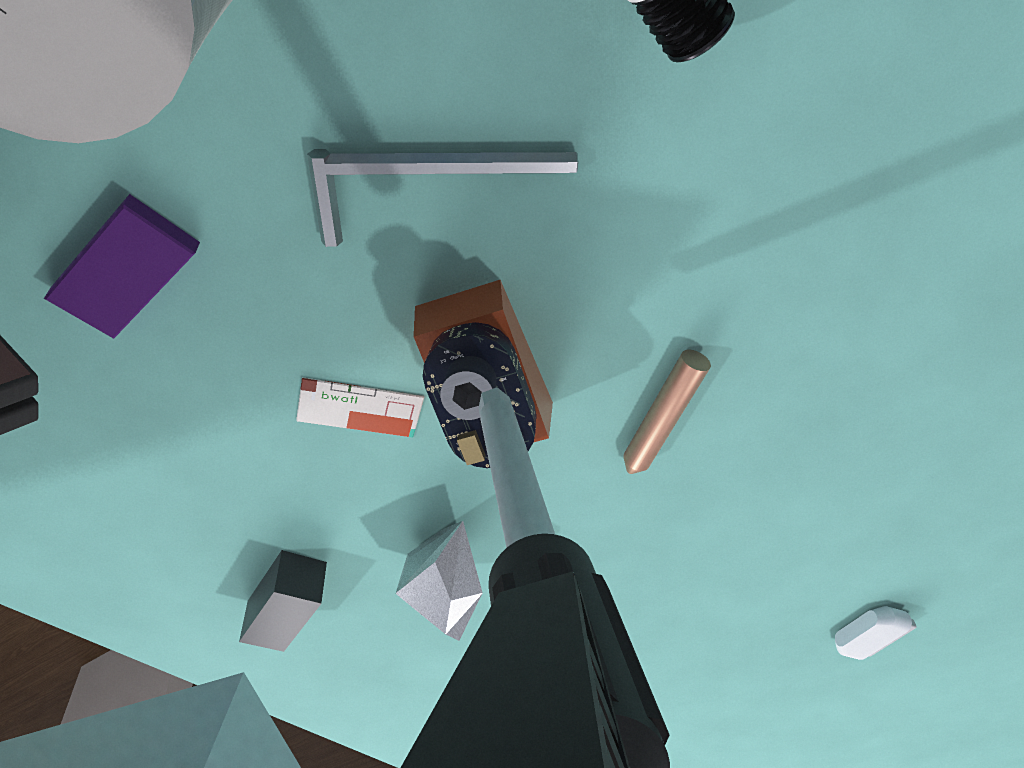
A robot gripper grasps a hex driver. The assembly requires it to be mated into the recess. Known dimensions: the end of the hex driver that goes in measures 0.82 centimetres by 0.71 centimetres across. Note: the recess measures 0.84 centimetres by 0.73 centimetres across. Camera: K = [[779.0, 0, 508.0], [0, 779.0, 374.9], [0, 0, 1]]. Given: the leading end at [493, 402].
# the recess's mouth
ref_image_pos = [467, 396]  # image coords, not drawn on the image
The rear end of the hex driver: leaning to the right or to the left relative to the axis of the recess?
Right

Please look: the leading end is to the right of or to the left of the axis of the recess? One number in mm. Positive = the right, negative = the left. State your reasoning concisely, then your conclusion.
Leading end at [493, 402], recess at [467, 396]
Gap along the axis ≈ 13.4 mm
Pushed straight in, it lands at [497, 380]
Its miss has a component of 26.6 px to the right
Scale that way ≈ 3.76 px/mm
Offset = 26.6 / 3.76 = 7.1 mm
Final answer: 7.1

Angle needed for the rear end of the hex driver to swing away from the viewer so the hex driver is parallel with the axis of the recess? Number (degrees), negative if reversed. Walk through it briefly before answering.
Leading end at [493, 402]
50 mm back along its center line: [516, 485]
If it were straight, that would be at [475, 515]
The difference has a component of 34.7 px toward the viewer
At about 4.5 px/mm, that's 34.7 / 4.5 = 7.7 mm
Its rear end leans asin(7.7 / 50) = 9° that way, so its leading end points away from the viewer
Final answer: 9

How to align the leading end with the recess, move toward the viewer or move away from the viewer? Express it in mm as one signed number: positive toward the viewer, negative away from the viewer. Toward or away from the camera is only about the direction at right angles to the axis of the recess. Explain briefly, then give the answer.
Leading end at [493, 402], recess at [467, 396]
Gap along the axis ≈ 13.4 mm
Pushed straight in, it lands at [497, 380]
Its miss has a component of 21.6 px toward the viewer
Scale that way ≈ 3.41 px/mm
Offset = 21.6 / 3.41 = 6.3 mm
Final answer: -6.3

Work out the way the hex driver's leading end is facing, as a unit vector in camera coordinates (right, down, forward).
[-0.10, -0.28, 0.95]
